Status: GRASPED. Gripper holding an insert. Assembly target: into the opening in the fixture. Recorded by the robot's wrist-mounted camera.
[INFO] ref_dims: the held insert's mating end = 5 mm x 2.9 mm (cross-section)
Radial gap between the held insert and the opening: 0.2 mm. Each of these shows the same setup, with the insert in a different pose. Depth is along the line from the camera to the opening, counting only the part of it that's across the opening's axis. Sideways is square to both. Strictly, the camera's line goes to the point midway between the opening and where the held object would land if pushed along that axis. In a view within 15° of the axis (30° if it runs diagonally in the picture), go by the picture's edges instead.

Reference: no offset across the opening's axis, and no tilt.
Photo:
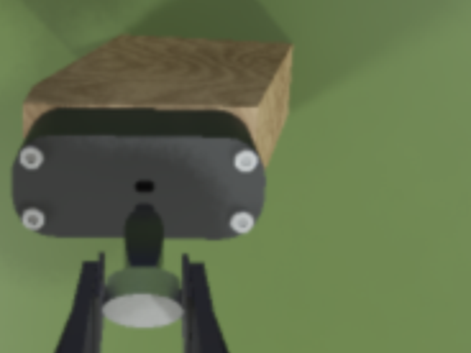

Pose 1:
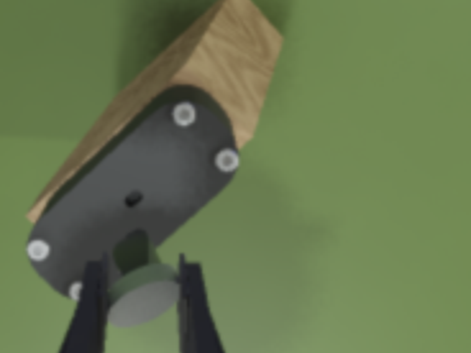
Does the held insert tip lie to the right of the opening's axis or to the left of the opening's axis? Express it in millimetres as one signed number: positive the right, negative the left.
+2.4
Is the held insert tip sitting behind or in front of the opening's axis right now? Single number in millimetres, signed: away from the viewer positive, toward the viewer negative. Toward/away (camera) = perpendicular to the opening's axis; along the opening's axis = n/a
+1.8
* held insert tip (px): (135, 236)
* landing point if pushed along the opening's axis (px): (140, 207)
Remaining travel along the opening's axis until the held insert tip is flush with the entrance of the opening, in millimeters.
Hard to tell from this far: about 14 to 39 mm. A closer look would help.

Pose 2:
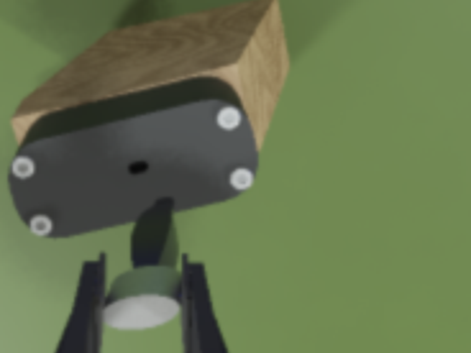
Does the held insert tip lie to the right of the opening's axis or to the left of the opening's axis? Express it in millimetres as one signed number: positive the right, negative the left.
+6.5
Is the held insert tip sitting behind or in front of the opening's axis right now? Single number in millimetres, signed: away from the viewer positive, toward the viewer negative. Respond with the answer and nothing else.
+2.1
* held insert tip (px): (164, 202)
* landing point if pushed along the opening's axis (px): (163, 175)
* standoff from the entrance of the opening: 22.0 mm

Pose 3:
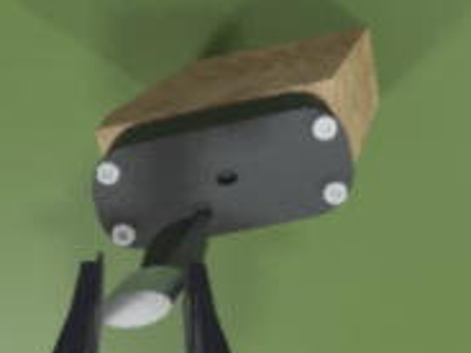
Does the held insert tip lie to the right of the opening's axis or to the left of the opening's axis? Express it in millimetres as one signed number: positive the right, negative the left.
-5.3
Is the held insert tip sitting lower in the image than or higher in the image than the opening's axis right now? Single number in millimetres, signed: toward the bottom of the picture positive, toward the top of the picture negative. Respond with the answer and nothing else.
+5.7
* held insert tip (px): (203, 214)
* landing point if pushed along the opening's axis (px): (205, 199)
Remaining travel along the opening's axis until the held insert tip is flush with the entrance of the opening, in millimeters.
Hard to tell when looking along the axis: about 2 to 26 mm. A side view would help.

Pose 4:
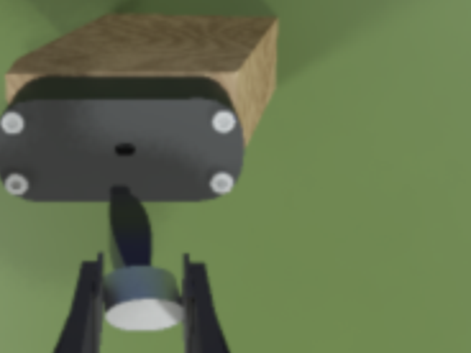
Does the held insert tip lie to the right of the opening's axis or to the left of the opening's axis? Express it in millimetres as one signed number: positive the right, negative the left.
-0.4
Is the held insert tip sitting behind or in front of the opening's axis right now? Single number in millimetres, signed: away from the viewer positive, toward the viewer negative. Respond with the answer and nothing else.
+3.1
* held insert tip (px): (119, 190)
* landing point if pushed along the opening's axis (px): (122, 160)
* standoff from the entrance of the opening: 25.2 mm

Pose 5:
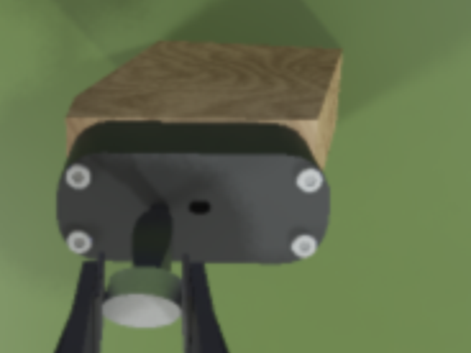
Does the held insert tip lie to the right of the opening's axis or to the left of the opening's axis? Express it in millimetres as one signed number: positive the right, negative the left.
-9.5
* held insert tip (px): (159, 208)
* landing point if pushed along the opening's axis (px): (159, 208)
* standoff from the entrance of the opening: 0.3 mm

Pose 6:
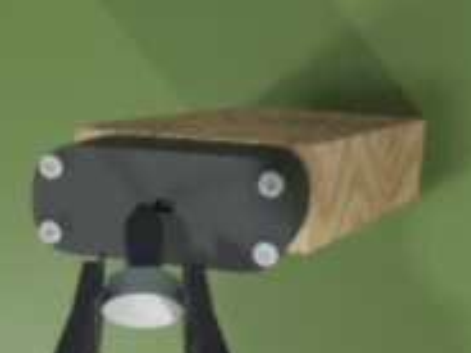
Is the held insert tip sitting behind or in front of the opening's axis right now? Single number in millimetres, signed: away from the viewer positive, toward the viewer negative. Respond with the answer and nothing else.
+3.8
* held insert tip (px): (144, 209)
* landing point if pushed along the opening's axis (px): (147, 207)
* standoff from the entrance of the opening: 2.3 mm

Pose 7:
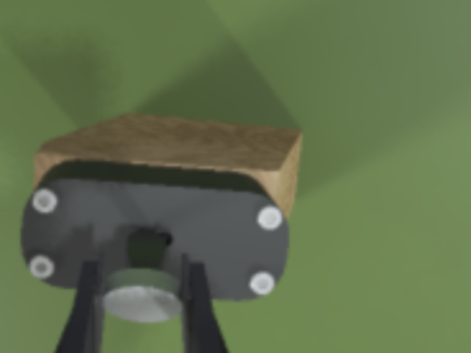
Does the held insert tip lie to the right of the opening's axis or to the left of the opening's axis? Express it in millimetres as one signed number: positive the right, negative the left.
-3.8
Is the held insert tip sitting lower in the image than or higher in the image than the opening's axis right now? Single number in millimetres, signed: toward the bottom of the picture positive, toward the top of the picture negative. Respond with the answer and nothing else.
-1.7
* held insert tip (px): (146, 234)
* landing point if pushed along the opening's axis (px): (146, 232)
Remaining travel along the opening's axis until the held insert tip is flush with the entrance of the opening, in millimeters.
Hard to tell when looking along the axis: about 0 to 14 mm. A side view would help.
